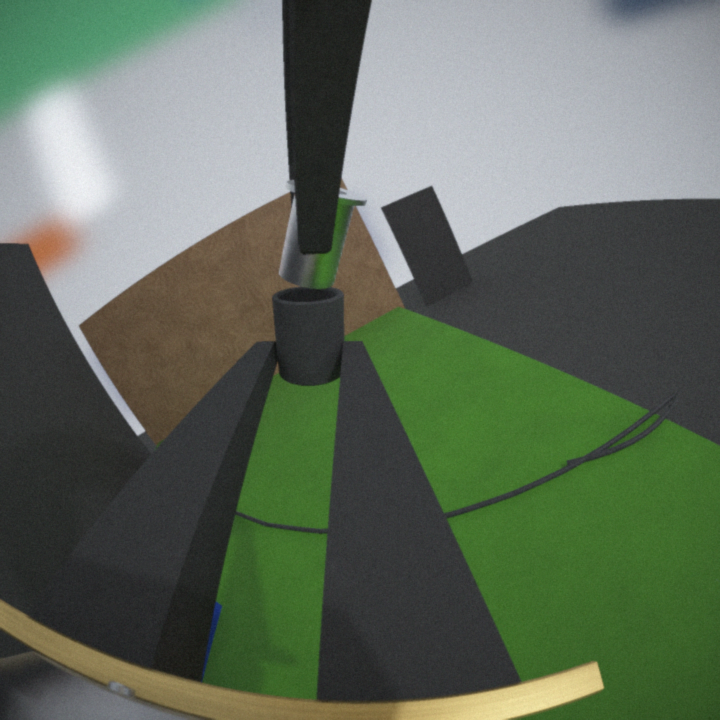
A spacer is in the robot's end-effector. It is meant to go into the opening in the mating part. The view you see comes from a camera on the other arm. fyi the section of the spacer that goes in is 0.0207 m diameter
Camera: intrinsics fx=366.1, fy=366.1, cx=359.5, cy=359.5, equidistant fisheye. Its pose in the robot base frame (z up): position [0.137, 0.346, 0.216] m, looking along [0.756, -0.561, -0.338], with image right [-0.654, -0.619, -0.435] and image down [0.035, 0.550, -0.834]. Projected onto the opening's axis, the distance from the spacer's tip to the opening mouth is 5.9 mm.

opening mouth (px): (307, 293)
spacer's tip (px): (306, 276)
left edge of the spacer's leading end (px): (279, 272)
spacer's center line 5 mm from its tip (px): (309, 264)
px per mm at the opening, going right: 2.7
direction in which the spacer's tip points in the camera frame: [-0.26, 0.82, 0.52]
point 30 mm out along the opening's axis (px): (304, 211)
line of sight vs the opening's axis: 76°
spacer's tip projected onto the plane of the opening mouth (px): (307, 292)
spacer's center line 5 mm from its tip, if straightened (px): (306, 263)
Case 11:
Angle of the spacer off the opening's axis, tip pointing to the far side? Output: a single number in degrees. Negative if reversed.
10
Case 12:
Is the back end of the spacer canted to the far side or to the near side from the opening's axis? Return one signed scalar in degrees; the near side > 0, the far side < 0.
10
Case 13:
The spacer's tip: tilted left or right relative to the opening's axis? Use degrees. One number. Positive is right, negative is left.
-14
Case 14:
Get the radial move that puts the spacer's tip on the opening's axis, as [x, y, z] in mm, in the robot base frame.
[-1.6, 1.2, -0.3]
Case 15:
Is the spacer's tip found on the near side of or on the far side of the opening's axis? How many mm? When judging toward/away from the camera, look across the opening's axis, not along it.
far side, 2 mm
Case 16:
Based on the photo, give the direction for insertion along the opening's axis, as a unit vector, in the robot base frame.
[0.35, 0.26, -0.90]
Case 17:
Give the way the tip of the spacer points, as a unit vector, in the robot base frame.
[0.59, 0.32, -0.74]
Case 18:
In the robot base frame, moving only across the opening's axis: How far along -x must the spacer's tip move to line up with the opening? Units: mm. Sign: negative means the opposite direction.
2
